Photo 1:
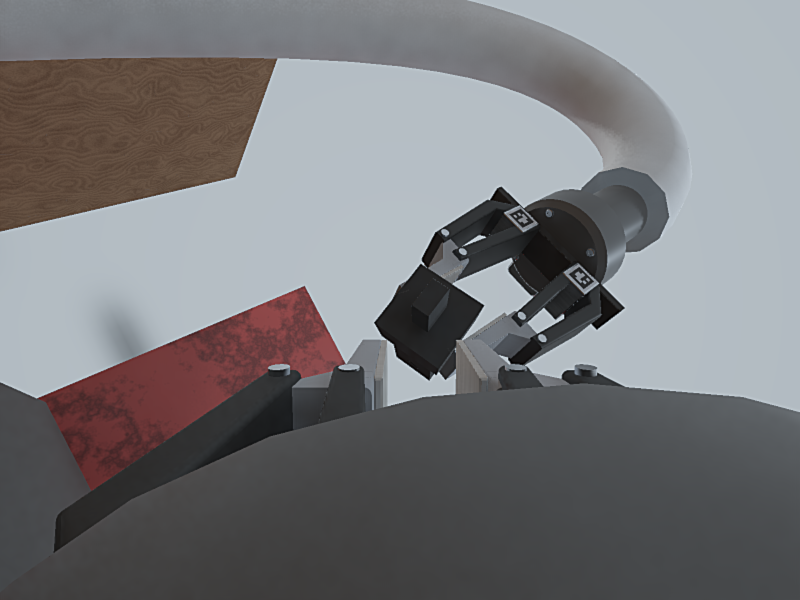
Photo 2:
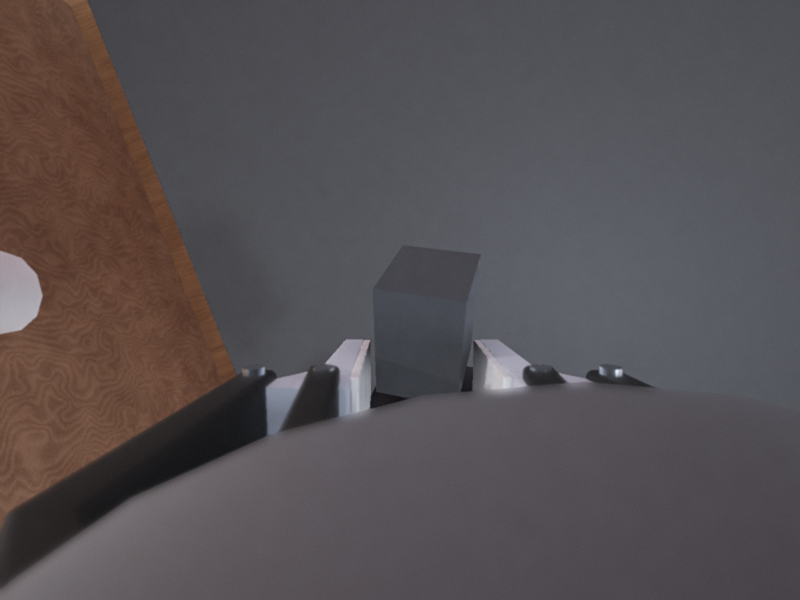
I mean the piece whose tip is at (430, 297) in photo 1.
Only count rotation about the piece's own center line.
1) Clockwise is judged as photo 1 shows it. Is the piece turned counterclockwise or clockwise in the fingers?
counterclockwise

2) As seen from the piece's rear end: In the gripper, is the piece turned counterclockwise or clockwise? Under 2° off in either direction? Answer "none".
clockwise

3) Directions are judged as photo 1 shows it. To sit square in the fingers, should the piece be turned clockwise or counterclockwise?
clockwise

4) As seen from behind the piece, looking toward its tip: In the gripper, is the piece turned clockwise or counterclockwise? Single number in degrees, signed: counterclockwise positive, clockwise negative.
-15.9
